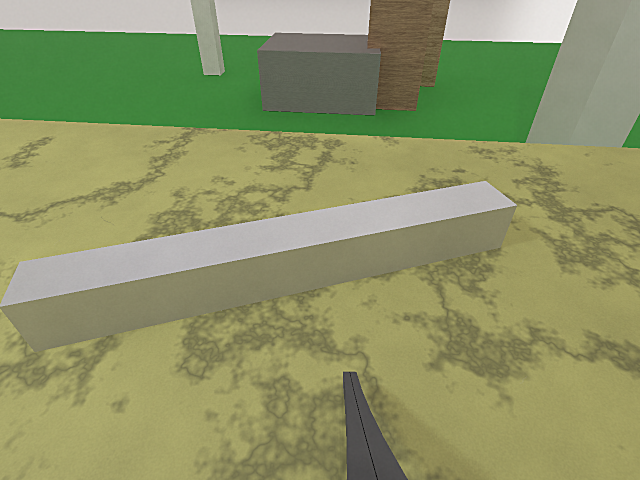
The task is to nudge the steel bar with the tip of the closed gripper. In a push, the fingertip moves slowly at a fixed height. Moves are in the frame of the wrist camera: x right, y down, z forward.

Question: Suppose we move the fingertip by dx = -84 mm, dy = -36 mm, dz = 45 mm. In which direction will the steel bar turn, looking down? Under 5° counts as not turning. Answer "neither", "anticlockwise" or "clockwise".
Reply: clockwise

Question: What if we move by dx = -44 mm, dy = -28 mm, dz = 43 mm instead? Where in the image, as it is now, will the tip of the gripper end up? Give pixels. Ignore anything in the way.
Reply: [251, 284]

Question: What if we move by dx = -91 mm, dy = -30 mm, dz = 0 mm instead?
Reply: [99, 293]

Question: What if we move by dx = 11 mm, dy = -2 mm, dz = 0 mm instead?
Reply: [379, 371]

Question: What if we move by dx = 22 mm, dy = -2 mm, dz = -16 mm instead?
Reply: [423, 389]
